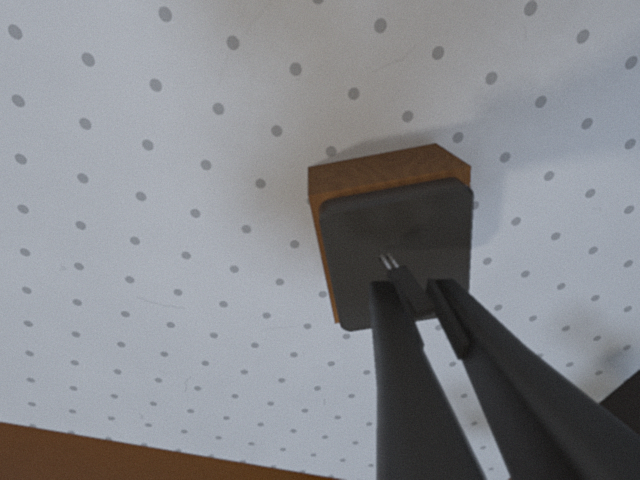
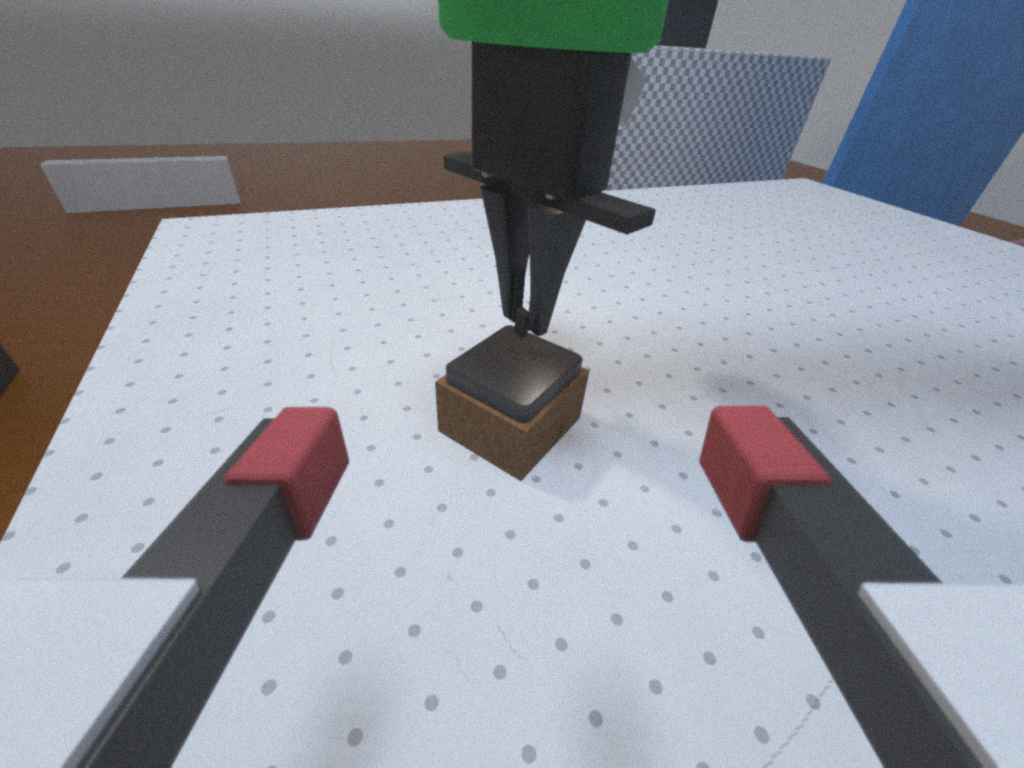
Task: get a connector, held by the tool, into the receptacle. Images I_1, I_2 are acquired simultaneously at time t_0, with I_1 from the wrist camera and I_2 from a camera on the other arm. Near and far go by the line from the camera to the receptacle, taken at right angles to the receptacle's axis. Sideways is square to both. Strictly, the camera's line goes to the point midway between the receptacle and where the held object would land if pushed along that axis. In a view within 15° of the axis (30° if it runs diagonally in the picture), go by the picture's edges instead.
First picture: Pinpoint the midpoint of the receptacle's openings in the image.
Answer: x=384, y=258
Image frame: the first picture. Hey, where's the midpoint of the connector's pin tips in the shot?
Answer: x=385, y=254
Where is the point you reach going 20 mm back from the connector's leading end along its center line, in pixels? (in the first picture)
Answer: x=416, y=301
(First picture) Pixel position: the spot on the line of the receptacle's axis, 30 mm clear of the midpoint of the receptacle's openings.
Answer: x=408, y=319
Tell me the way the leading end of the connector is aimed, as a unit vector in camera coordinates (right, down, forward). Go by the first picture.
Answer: [-0.31, -0.63, 0.72]
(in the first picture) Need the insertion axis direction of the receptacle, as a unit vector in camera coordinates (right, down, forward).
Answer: [-0.03, -0.48, 0.88]
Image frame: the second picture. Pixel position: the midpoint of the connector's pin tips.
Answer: x=518, y=343
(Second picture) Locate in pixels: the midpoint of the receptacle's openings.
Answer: x=514, y=351
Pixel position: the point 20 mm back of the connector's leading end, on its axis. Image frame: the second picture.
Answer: x=522, y=317
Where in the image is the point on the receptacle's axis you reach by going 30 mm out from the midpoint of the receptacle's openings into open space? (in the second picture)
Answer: x=518, y=298
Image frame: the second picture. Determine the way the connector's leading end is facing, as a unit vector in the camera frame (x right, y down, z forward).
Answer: [-0.10, 0.52, 0.85]
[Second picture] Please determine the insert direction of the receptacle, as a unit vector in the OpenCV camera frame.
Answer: [-0.06, 0.78, 0.62]
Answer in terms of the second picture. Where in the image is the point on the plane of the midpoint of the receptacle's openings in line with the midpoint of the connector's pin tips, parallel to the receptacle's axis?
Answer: x=517, y=348
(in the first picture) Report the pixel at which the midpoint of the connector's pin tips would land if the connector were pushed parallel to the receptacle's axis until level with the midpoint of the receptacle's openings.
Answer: x=383, y=249
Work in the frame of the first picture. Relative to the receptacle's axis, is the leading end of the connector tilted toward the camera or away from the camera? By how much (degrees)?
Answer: Toward, 18°
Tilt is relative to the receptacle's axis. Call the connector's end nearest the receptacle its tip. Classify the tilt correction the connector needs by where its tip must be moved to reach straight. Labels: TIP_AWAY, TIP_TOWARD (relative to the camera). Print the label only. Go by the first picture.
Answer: TIP_AWAY
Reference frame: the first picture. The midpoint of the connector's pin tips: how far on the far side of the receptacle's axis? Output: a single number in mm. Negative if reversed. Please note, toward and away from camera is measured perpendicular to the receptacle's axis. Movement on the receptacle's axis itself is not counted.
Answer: -3.5
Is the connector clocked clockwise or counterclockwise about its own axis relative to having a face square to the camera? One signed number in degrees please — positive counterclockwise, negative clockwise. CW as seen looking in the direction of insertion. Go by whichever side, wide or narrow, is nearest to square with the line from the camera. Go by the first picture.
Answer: -32
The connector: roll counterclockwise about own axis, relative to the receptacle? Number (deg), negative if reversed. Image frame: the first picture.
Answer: -10
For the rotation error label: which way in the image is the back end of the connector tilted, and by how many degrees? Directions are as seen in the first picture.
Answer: Right, 10°
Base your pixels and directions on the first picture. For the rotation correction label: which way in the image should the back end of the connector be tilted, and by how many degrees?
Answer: Left, 10°
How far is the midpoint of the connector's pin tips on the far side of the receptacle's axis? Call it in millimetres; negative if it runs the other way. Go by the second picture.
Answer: +3.1
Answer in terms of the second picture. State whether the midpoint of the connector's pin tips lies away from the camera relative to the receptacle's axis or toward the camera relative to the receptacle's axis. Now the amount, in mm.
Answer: Away, 3.1 mm
